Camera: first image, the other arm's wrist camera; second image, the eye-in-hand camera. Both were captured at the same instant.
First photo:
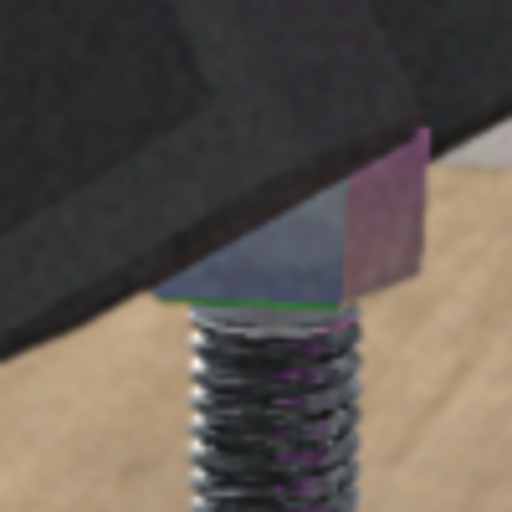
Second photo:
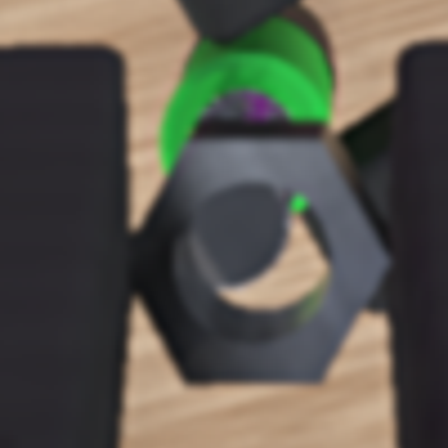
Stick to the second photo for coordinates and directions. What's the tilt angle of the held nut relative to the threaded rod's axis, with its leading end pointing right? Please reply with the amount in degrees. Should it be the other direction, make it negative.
3
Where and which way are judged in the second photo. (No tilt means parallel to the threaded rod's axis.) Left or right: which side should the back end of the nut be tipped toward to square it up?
Right
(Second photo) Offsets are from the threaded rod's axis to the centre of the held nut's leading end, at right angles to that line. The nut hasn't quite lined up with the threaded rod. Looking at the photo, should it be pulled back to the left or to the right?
It should be pulled back to the left.
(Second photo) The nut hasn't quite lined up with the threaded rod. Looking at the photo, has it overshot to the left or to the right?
It has overshot to the right.
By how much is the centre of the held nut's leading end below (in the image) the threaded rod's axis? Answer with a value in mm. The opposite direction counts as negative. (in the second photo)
-0.1
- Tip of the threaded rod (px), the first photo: [276, 302]
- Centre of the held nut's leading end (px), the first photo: [250, 275]
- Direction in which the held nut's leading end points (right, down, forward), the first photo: [-0.06, 0.97, 0.22]
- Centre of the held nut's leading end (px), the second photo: [263, 231]
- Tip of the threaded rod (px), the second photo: [225, 225]
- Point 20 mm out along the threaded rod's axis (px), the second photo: [187, 381]
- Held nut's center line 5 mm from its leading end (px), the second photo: [253, 261]
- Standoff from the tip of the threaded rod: 1.3 mm
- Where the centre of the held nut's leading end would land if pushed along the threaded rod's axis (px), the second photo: [264, 223]
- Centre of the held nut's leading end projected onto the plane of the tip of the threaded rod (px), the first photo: [250, 314]
